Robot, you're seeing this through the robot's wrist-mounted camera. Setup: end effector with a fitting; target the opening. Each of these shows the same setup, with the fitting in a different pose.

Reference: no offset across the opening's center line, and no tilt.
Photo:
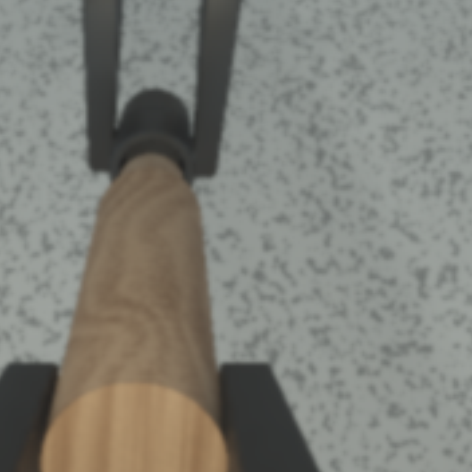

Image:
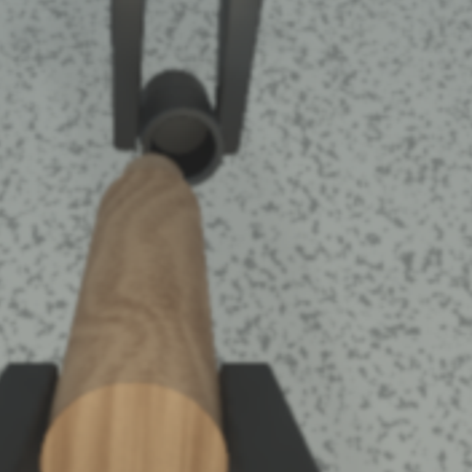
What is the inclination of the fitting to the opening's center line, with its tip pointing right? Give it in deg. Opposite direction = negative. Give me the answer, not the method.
3
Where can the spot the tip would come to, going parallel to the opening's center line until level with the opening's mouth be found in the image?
(150, 167)

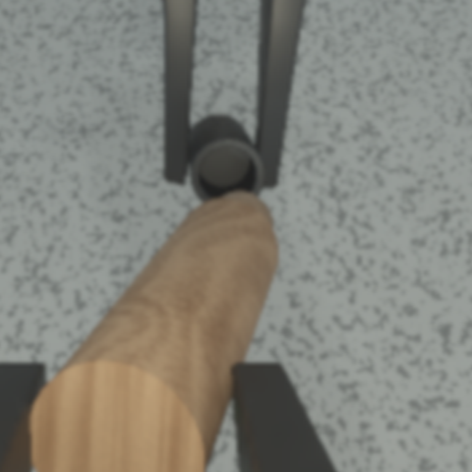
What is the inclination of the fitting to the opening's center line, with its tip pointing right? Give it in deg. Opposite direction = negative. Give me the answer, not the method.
15
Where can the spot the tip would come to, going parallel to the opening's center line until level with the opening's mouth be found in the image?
(229, 183)

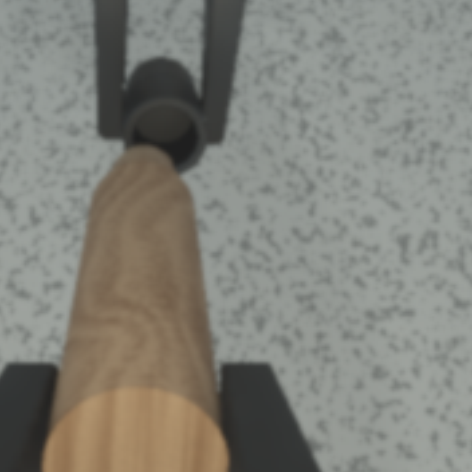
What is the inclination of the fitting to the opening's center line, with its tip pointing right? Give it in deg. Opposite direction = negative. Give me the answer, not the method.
1
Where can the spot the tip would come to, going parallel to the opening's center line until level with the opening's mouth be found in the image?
(142, 157)

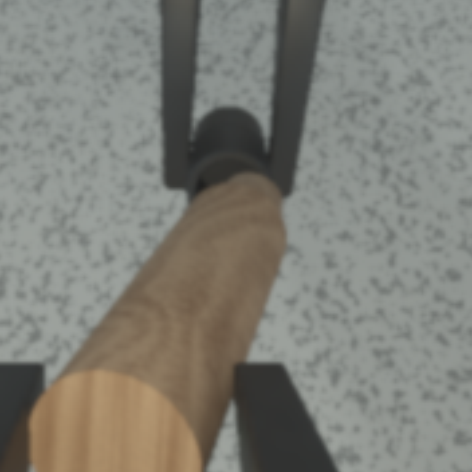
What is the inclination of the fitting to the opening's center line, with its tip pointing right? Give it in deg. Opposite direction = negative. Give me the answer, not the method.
12
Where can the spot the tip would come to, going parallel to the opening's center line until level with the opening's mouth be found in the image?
(250, 191)

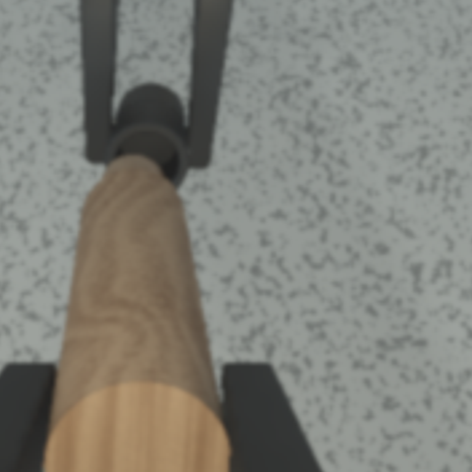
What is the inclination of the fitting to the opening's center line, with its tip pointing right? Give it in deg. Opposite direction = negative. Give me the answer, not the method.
-3
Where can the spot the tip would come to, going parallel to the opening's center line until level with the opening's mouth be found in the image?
(135, 165)

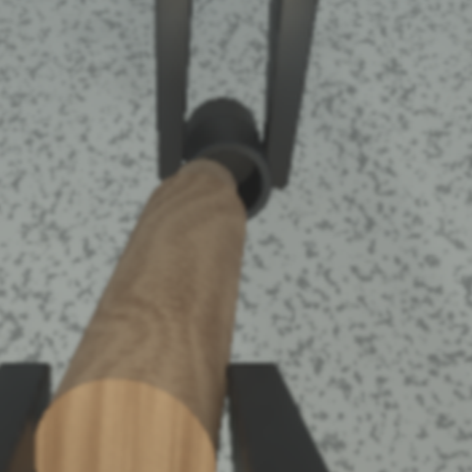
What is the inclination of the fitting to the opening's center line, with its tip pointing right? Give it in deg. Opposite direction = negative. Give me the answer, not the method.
7
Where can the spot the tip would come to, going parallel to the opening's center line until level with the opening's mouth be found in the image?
(203, 183)

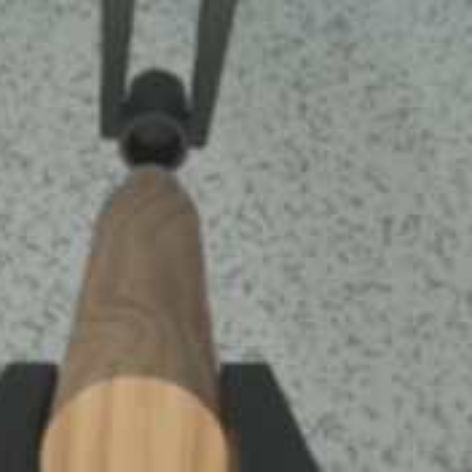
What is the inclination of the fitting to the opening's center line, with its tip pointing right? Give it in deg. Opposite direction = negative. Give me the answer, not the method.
0
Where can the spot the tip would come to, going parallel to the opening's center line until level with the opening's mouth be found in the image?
(155, 120)
